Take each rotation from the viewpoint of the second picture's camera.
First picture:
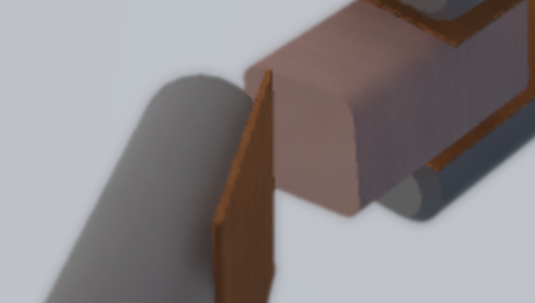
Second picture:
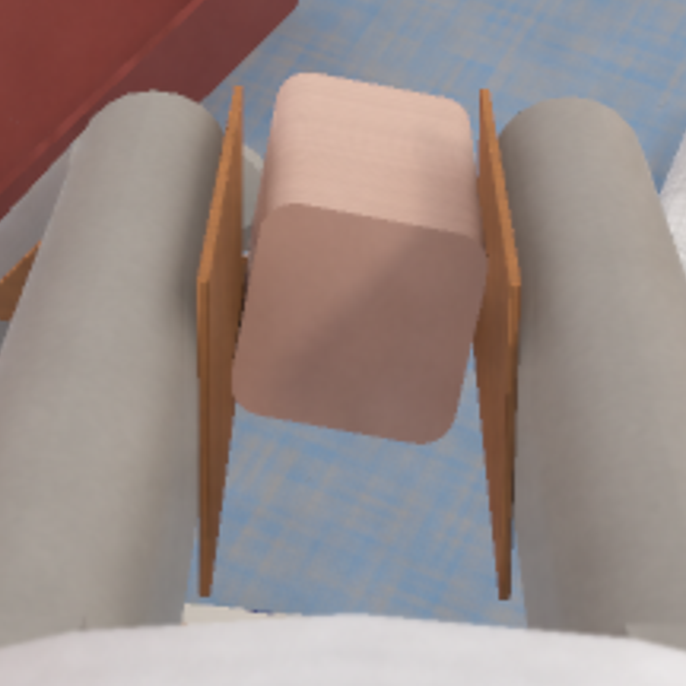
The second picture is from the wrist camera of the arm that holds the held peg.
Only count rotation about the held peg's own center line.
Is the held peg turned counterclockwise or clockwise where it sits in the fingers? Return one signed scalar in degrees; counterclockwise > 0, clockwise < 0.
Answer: -10.4
